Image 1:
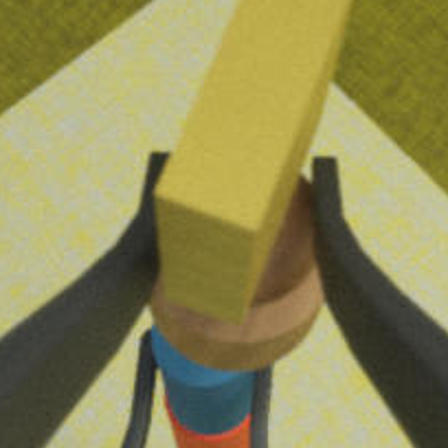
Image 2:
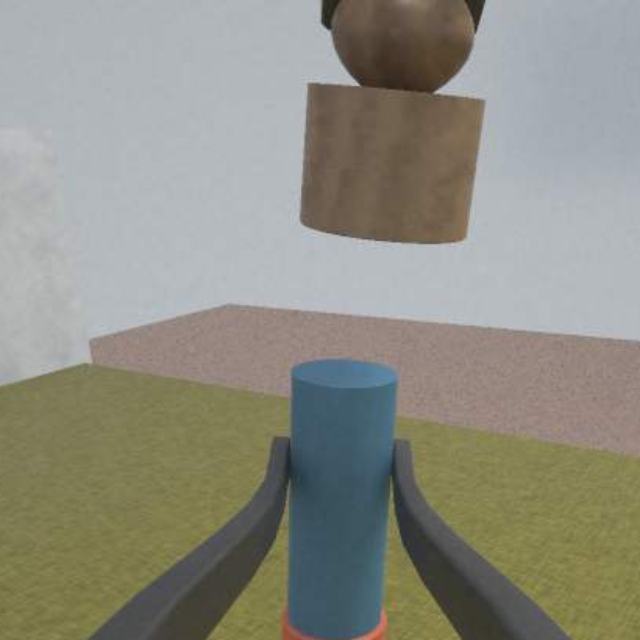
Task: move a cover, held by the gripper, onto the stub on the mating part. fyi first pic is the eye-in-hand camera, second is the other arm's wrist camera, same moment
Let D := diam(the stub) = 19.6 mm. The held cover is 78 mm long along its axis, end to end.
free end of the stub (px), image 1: (204, 333)
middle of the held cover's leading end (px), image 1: (235, 284)
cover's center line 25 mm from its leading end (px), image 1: (241, 238)
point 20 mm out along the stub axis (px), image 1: (201, 302)
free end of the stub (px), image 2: (344, 372)
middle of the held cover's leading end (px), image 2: (382, 229)
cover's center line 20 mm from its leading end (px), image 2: (395, 103)
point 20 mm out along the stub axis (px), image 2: (349, 261)
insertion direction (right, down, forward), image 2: [-0.05, 0.92, 0.38]
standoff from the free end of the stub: 25.4 mm
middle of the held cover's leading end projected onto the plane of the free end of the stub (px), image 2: (374, 370)
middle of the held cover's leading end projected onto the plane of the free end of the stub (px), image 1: (235, 324)

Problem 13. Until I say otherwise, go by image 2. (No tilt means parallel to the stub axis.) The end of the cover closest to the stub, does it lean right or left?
It leans left.

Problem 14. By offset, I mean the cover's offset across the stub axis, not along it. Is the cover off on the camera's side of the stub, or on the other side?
the other side

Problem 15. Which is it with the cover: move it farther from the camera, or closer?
Move it closer to the camera, 2.3 mm.

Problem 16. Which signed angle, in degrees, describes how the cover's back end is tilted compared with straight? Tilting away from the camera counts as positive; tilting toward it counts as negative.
-2°

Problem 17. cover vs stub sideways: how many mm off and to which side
5.5 mm, right

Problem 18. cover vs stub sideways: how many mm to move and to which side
5.5 mm, left
